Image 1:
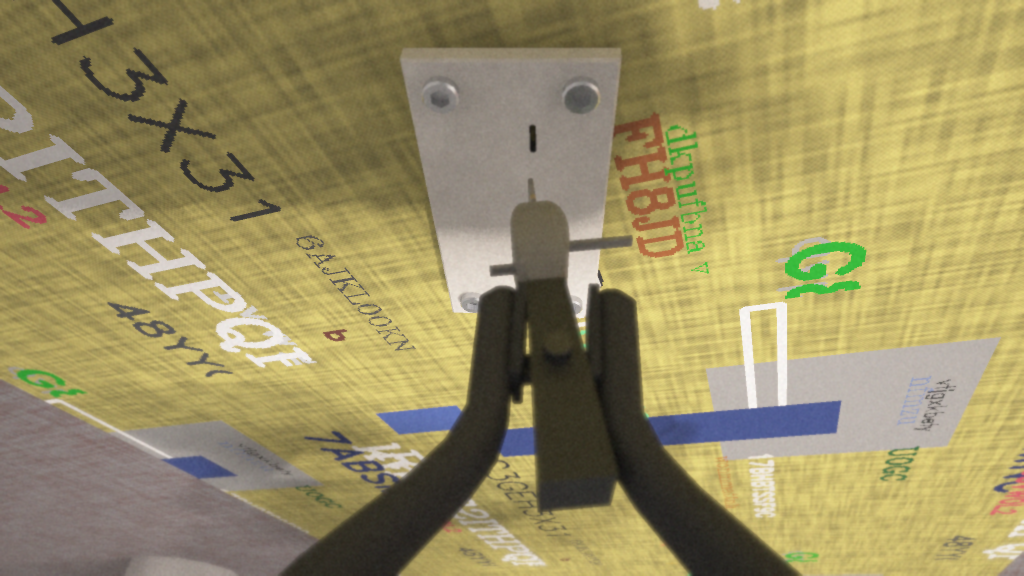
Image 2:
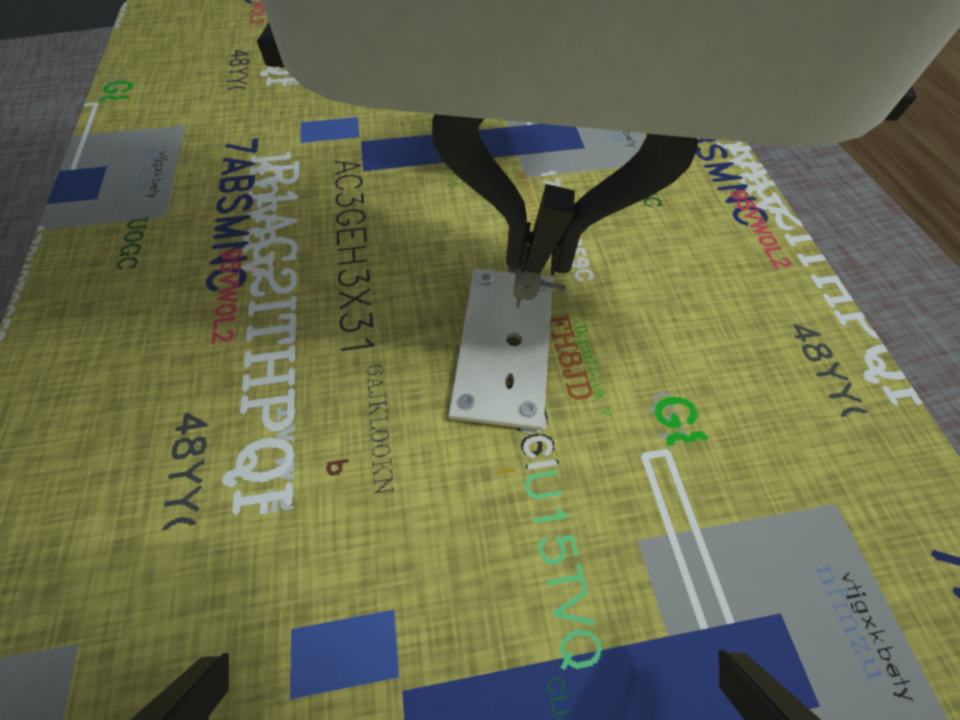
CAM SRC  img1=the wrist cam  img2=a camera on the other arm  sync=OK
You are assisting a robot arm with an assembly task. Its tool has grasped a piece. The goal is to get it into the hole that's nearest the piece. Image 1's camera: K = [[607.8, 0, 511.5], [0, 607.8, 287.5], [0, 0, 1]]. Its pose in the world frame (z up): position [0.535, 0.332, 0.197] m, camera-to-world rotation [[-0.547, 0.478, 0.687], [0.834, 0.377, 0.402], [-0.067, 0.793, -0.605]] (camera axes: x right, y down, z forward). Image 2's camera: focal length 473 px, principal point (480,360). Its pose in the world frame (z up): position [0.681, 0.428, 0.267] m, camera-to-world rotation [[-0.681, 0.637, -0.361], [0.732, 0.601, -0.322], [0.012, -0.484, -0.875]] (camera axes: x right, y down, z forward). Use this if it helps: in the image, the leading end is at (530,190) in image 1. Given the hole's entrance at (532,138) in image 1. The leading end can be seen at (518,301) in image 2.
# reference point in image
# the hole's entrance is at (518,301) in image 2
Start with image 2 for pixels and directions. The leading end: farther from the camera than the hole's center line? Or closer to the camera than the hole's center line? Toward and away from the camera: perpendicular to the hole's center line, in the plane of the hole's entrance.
closer

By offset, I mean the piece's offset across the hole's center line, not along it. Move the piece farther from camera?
Yes

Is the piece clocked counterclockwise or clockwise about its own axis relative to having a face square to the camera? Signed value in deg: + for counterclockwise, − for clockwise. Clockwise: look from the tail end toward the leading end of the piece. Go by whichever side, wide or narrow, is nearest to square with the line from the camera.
+13

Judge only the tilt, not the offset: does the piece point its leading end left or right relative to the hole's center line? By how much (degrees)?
9° left

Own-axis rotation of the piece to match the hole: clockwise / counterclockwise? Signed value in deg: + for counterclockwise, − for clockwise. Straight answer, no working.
0
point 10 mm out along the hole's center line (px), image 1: (529,181)
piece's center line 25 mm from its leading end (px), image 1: (549,314)
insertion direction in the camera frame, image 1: [0.07, -0.79, 0.61]
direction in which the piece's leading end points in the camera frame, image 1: [-0.08, -0.78, 0.62]
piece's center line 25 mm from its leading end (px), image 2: (536,257)
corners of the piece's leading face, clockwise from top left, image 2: (517,295), (519,296), (518,307), (516,307)
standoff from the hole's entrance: 0.0068 m
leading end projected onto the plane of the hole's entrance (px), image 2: (516,311)
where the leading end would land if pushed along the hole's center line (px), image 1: (532,162)
